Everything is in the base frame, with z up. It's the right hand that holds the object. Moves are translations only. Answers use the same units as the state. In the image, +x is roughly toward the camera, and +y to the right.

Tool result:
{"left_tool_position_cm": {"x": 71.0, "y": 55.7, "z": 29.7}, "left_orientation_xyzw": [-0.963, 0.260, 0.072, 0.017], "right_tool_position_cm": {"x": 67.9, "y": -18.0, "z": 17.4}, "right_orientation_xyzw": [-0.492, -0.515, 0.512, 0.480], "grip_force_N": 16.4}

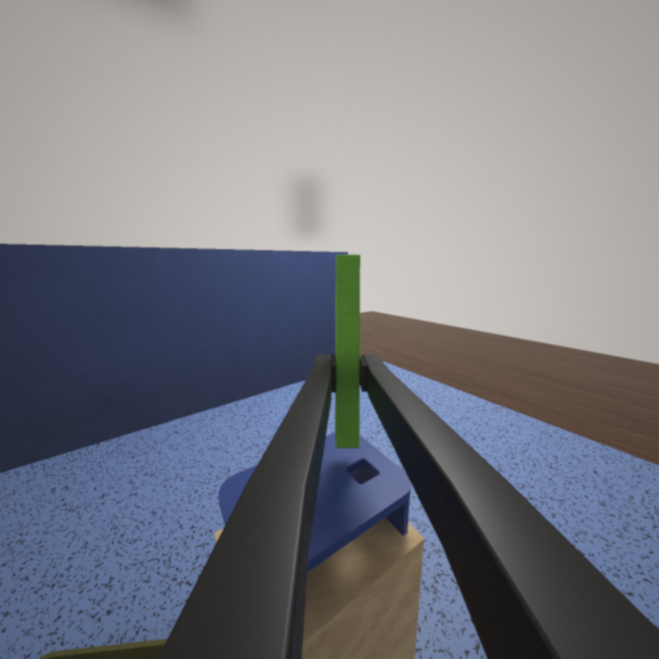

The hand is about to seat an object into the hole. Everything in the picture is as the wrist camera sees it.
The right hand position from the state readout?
{"x": 67.9, "y": -18.0, "z": 17.4}
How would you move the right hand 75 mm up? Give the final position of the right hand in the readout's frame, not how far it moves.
{"x": 67.9, "y": -18.0, "z": 24.9}
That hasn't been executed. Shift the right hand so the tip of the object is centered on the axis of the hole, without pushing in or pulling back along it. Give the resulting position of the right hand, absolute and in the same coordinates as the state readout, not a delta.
{"x": 68.5, "y": -17.3, "z": 17.4}
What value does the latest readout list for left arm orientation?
[-0.963, 0.260, 0.072, 0.017]
